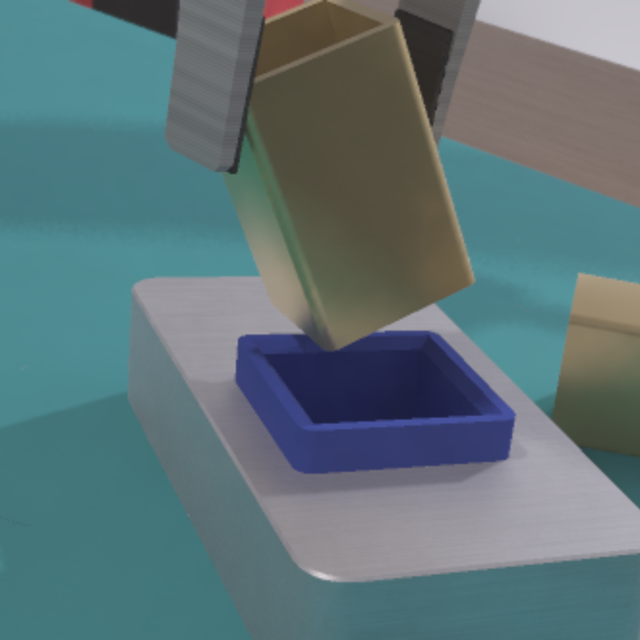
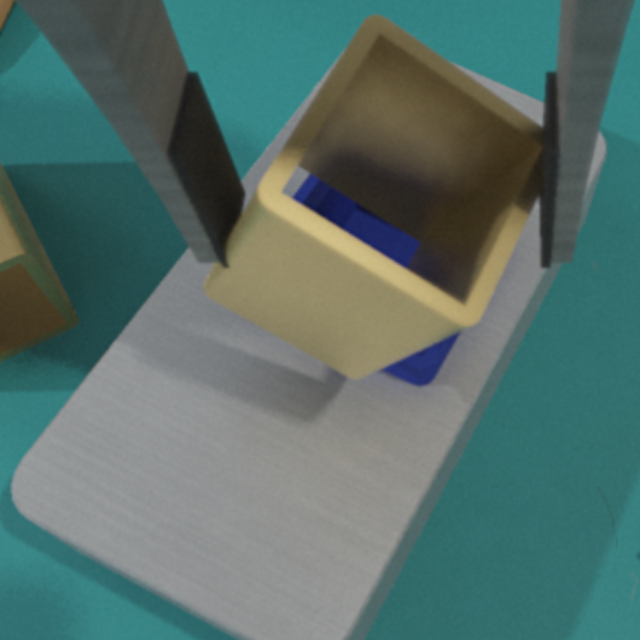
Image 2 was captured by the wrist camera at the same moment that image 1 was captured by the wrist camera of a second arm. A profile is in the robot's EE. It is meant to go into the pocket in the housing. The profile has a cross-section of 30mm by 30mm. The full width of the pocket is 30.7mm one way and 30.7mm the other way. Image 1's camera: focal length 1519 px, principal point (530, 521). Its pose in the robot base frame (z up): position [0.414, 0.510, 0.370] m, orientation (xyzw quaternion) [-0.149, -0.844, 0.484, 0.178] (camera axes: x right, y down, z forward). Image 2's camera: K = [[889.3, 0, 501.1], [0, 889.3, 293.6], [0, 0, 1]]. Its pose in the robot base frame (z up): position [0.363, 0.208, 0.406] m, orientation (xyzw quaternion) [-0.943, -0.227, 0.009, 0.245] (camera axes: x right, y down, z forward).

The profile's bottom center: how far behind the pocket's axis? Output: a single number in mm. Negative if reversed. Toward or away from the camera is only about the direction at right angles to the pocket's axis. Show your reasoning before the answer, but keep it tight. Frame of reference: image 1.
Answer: Image 1: bottom at (370, 291), pocket at (374, 376)
Image 2: bottom at (325, 263), pocket at (383, 241)
Let g be the gap along the axis, d the offset away from image 1's camera, and s the offset to the right in image 1
s ≈ -2.4 mm
In image 1 it looks 15.1 mm out along the axis: 0.92 g + 0.4 d = 15.1
In image 2 it looks -9.9 mm across the axis (right is positive): -0.81 d - 0.59 s = -9.9
Solving: g = 10.3 mm, d = 14.0 mm
Answer: 14.0
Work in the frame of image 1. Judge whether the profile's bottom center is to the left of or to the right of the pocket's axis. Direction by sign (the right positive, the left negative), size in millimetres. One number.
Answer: -2.4
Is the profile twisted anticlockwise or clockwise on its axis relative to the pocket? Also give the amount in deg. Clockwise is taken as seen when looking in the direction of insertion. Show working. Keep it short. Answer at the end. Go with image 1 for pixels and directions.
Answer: Across its bottom, its midline runs from (296, 326) to (442, 257)
Matched to the pocket, that would run from (294, 324) to (444, 258)
So it's rolled about 4° anticlockwise
Answer: 4° anticlockwise
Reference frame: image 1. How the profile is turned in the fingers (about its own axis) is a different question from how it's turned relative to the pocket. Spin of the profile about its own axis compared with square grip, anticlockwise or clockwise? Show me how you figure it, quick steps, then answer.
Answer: Across its bottom, its midline runs from (296, 326) to (442, 257)
Square in the fingers, that would run from (317, 334) to (420, 250)
So it's rolled about 26° clockwise
Answer: clockwise
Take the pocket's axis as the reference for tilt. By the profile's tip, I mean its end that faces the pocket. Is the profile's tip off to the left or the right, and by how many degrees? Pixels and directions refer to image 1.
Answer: The right, 23°
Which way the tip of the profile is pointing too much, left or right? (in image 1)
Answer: It points too much to the right.
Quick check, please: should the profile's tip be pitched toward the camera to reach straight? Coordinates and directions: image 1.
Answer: Yes
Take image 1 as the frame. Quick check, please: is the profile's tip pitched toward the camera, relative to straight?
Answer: No
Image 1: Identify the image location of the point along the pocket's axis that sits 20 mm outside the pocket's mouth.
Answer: (387, 268)
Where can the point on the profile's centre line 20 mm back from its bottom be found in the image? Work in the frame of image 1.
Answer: (336, 190)
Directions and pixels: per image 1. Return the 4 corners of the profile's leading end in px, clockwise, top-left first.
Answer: (267, 300), (407, 235), (479, 281), (328, 354)
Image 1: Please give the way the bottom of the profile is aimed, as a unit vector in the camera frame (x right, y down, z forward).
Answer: [0.24, 0.79, 0.57]
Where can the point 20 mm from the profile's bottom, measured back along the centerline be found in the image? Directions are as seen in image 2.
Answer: (359, 229)
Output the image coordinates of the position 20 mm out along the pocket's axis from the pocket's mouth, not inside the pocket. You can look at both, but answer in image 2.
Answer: (380, 179)
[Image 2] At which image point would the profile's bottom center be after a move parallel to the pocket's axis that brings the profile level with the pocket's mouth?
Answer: (329, 292)
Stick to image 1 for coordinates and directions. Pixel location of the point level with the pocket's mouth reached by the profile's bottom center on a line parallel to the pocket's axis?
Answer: (364, 344)
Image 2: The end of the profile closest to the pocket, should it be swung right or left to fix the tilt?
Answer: It should be swung right.
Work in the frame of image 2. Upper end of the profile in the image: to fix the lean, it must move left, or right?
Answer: left
